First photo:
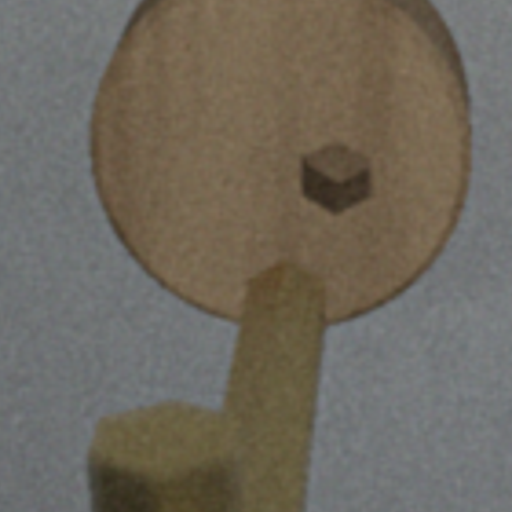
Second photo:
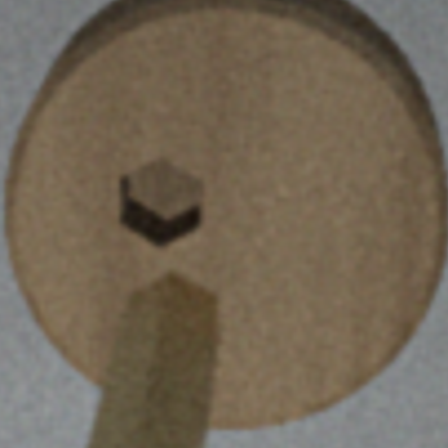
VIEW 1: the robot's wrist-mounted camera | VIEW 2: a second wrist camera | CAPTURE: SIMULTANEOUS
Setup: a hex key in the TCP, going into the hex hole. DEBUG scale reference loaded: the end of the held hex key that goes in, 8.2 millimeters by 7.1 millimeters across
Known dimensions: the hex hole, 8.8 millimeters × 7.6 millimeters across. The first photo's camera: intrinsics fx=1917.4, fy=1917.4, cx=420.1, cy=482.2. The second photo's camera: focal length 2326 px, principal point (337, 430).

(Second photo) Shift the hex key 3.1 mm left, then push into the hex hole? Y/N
No. Twist the hex key 3° clockwise, as seen from its rear end. Then make that move, and push it straight in.
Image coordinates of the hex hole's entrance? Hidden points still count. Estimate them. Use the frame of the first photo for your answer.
(336, 177)
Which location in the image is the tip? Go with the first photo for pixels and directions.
(287, 297)
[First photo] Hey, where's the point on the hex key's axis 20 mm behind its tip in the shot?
(272, 394)
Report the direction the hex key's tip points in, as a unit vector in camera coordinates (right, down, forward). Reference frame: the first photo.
[0.00, -0.49, 0.87]
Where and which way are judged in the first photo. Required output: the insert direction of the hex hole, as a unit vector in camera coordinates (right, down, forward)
[0.00, -0.49, 0.87]
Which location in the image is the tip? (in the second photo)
(173, 318)
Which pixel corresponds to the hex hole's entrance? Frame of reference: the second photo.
(161, 202)
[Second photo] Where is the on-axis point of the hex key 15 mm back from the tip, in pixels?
(160, 382)
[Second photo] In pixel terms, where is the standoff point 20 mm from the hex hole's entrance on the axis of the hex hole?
(145, 265)
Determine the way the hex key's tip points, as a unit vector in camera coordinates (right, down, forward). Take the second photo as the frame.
[0.00, -0.35, 0.94]
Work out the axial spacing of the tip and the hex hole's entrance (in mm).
32.8
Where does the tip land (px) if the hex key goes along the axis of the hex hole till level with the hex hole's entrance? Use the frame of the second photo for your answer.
(195, 207)
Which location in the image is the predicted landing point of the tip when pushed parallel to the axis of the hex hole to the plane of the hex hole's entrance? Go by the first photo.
(307, 174)
